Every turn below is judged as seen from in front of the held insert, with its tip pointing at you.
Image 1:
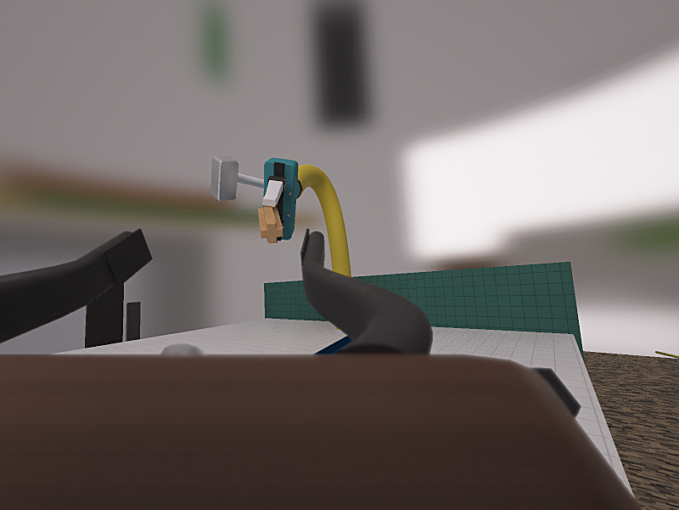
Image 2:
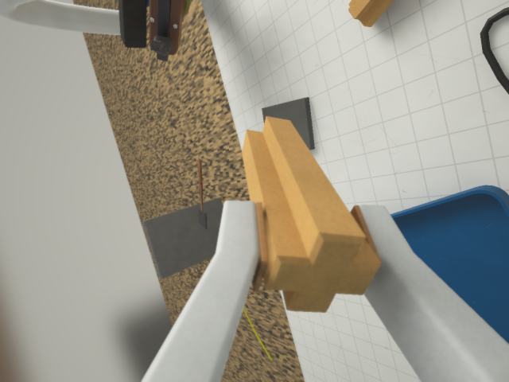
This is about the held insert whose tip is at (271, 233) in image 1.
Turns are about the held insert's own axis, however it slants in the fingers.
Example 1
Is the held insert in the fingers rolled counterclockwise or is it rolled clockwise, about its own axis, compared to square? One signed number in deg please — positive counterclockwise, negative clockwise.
+6
